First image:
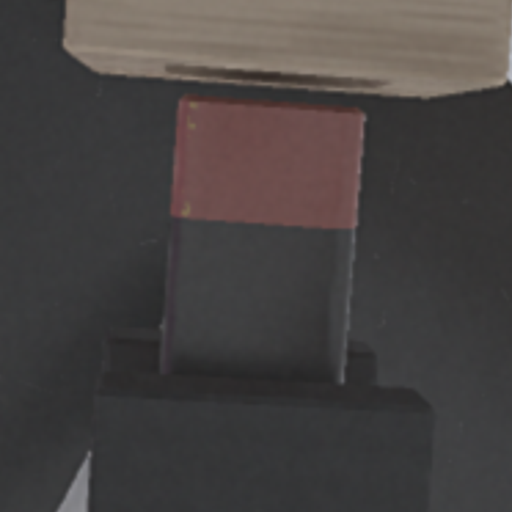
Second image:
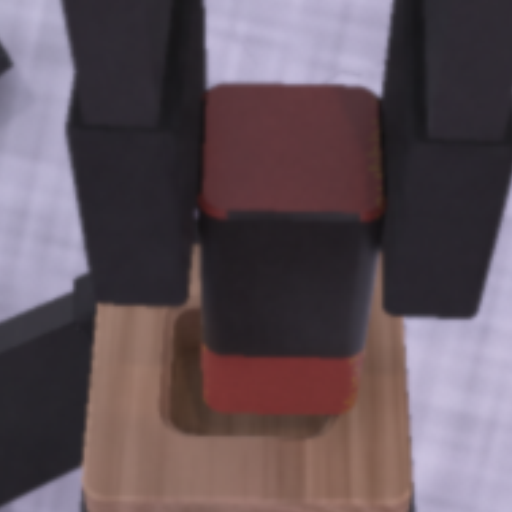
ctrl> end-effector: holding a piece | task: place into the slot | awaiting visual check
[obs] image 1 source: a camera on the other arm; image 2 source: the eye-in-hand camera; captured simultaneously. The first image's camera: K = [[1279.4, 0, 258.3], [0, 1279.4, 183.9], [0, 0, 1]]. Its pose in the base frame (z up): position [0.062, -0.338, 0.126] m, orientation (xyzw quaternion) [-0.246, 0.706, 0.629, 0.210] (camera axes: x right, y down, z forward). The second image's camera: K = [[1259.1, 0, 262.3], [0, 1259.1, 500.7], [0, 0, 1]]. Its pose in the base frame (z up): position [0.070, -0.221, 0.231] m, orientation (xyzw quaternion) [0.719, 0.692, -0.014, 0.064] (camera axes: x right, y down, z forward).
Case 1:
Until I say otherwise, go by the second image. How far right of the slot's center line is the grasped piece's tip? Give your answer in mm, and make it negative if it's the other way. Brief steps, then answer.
Leading end at (280, 354), slot at (249, 364)
Gap along the axis ≈ 1.9 mm
Pushed straight in, it lands at (279, 365)
Its miss has a component of 29.9 px right
Scale that way ≈ 10.08 px/mm
Offset = 29.9 / 10.08 = 3.0 mm
=> 3.0
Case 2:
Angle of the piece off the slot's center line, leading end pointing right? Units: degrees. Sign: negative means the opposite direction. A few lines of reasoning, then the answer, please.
Leading end at (280, 354)
20 mm back along its center line: (288, 212)
If it were straight, that would be at (285, 211)
The difference has a component of 2.8 px right
At about 11.9 px/mm, that's 2.8 / 11.9 = 0.2 mm
Its rear end leans asin(0.2 / 20) = 1° that way, so its leading end points left
=> -1
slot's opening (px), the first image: (274, 77)
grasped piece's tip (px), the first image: (268, 102)
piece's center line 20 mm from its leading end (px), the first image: (250, 341)
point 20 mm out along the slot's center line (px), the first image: (255, 324)
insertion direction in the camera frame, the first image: [0.07, -1.00, -0.03]
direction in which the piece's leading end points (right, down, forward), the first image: [0.08, -1.00, -0.05]
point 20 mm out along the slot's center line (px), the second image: (250, 226)
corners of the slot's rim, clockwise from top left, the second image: (173, 300), (327, 303), (330, 432), (166, 429)
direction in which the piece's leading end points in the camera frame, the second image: [-0.02, 0.49, 0.87]
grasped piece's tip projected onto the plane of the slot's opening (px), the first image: (270, 79)
